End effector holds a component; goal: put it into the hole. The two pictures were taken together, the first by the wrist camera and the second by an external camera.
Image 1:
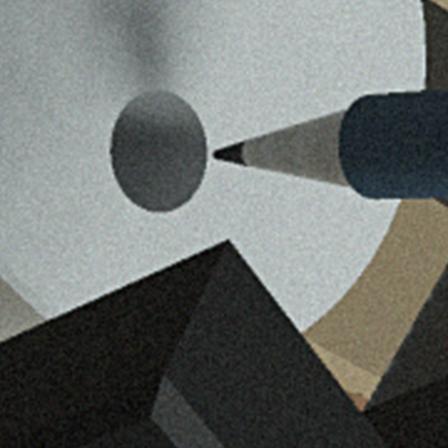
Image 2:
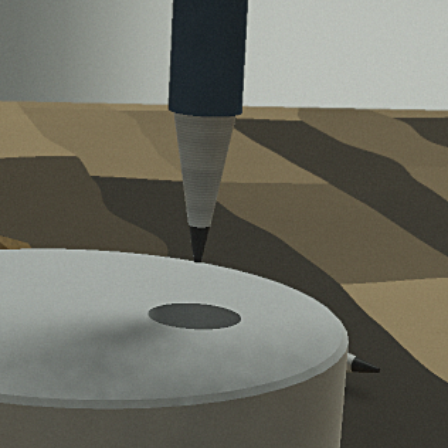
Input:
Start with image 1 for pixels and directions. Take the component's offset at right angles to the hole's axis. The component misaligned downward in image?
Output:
Yes
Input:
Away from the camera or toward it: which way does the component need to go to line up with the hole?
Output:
toward
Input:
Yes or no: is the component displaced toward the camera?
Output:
No
